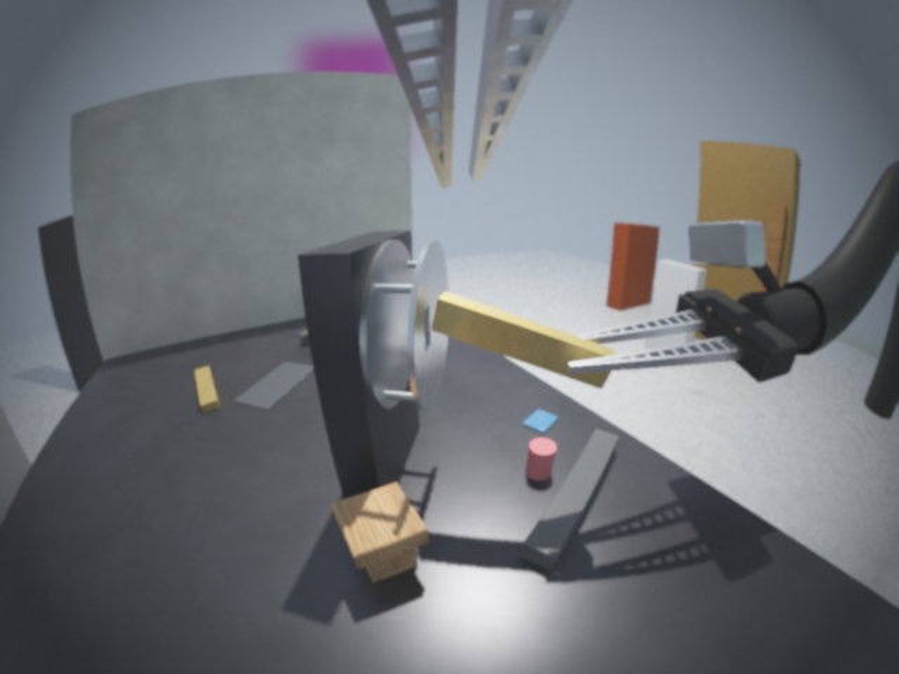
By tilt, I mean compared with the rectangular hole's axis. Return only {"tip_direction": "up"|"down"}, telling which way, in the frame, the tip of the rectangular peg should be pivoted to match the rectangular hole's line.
{"tip_direction": "down"}
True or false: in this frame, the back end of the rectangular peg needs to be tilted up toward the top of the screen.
True
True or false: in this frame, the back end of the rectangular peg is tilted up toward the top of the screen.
False
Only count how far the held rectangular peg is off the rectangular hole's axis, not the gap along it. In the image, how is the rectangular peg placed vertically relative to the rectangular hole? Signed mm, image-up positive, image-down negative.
+11.4 mm
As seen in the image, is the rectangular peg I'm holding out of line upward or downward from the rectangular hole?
upward
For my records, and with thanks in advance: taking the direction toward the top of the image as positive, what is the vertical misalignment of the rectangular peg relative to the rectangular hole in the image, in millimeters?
+11.4 mm
